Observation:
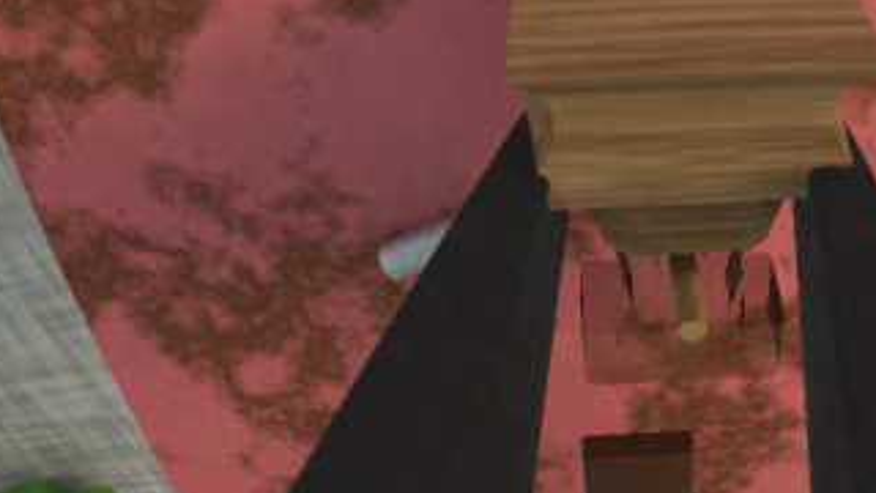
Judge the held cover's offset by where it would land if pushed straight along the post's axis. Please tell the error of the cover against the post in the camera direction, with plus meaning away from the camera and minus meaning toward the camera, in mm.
+4.6 mm
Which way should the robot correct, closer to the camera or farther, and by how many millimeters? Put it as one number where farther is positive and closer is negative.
-4.6 mm
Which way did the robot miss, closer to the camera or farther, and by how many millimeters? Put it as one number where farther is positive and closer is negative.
+4.6 mm
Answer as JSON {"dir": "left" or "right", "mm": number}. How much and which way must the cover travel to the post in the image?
{"dir": "left", "mm": 7.6}
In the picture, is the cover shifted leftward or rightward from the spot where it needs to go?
It's shifted rightward.
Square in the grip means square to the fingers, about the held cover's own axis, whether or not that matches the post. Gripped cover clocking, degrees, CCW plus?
+6°
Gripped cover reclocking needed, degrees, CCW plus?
-6°
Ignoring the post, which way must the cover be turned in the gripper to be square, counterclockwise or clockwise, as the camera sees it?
It must be turned clockwise in the gripper.
